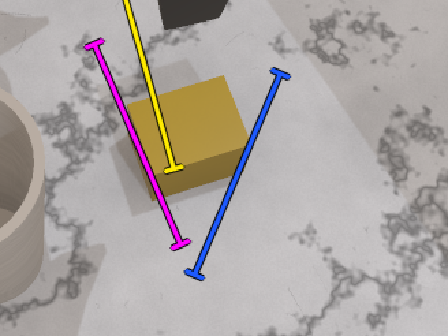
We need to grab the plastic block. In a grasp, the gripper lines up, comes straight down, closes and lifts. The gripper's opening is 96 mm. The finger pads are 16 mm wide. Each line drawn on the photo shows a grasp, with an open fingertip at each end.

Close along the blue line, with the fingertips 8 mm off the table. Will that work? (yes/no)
no
